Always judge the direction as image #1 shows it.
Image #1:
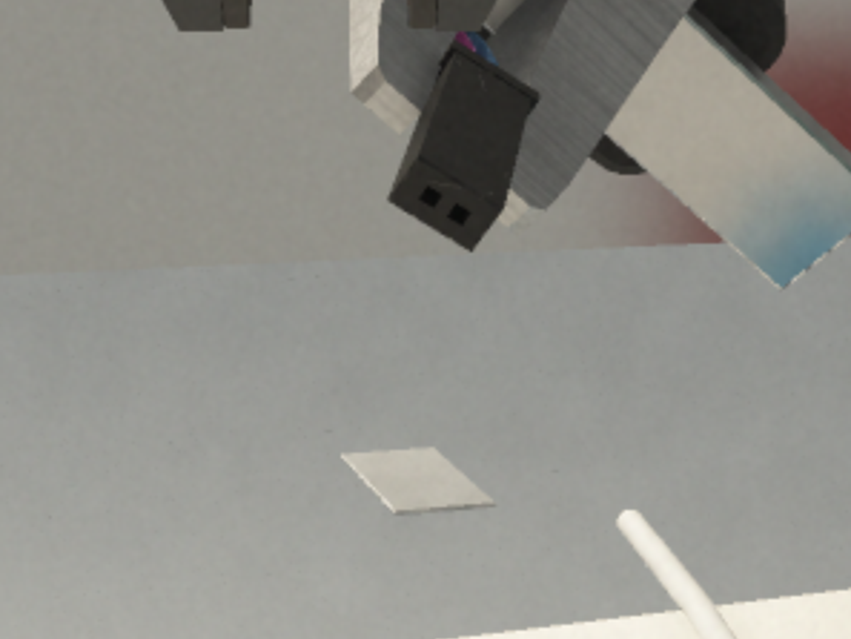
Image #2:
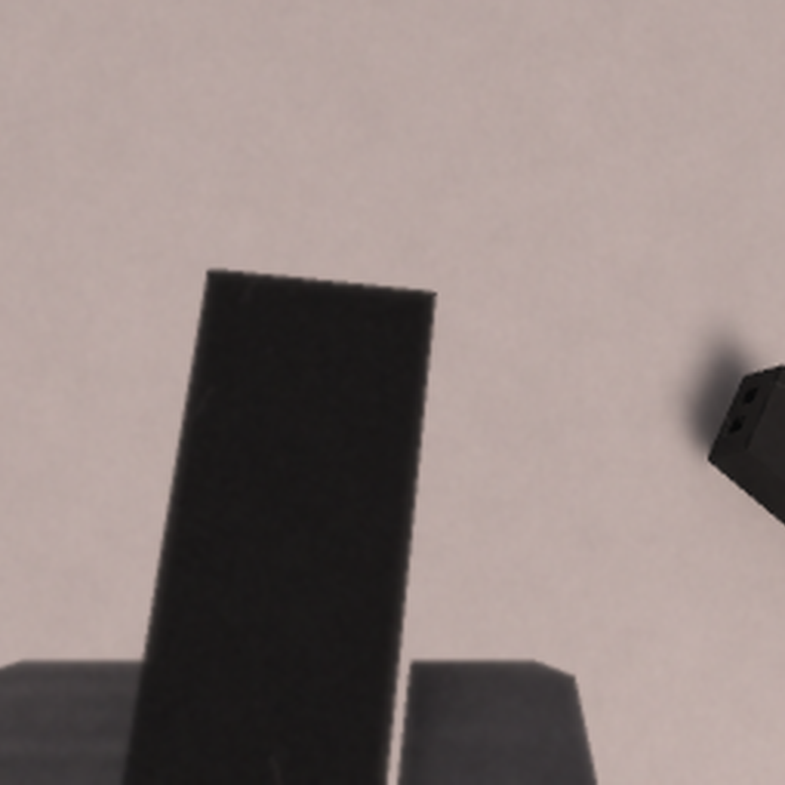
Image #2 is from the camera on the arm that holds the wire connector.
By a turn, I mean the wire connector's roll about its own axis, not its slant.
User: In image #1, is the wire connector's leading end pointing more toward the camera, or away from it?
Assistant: Toward
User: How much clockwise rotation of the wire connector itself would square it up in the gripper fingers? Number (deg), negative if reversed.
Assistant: 9.6
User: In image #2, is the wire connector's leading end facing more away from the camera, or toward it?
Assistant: Away
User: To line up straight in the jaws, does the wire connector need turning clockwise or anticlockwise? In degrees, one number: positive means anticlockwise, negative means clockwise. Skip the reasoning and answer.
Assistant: -9.6
